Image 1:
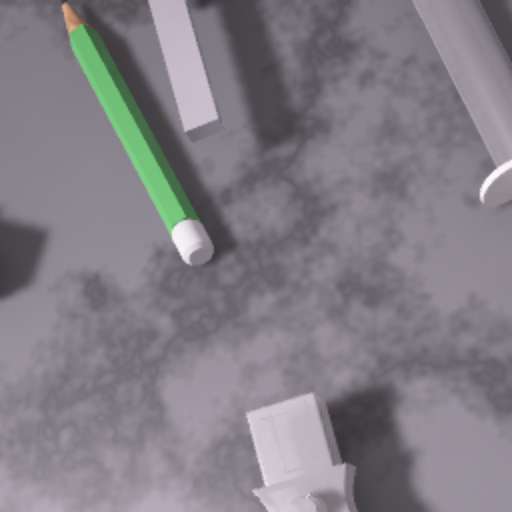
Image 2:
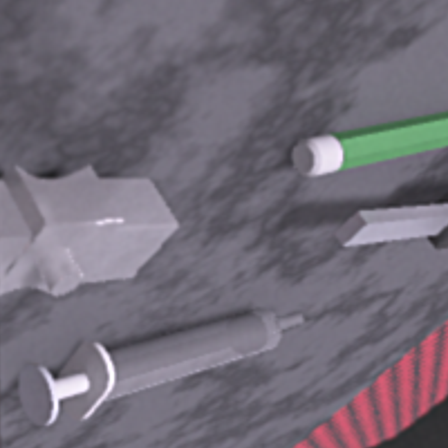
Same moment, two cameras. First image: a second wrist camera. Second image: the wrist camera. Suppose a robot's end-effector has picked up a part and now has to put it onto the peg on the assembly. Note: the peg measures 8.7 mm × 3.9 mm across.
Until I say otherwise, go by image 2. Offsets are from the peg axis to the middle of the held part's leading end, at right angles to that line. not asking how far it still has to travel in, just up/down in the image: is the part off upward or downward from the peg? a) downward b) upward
b
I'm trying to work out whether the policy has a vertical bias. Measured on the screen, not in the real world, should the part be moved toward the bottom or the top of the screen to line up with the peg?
Bottom
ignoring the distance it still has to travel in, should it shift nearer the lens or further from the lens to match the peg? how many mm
nearer the lens, 3 mm
